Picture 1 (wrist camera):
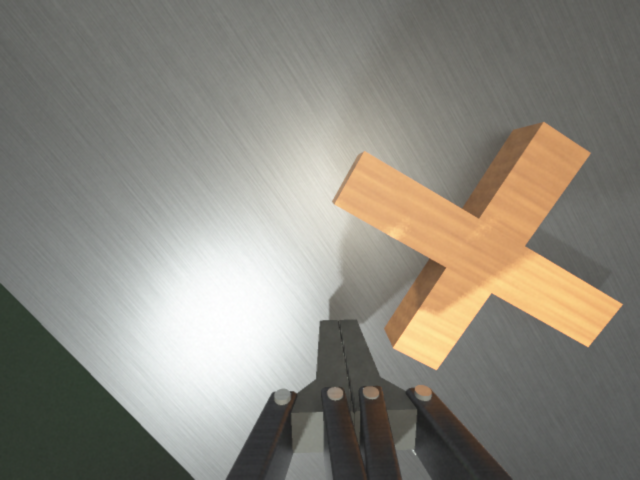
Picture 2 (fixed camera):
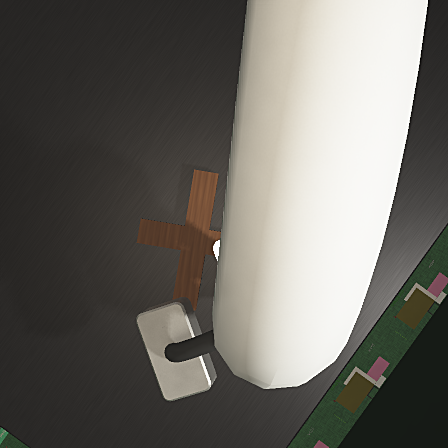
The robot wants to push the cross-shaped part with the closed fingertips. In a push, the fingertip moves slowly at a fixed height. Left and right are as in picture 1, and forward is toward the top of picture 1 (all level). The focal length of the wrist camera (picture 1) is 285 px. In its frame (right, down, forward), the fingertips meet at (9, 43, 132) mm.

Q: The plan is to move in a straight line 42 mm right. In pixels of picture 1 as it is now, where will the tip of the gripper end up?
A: (428, 332)

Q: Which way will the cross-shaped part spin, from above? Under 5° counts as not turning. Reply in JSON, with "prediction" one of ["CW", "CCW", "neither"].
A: {"prediction": "CCW"}
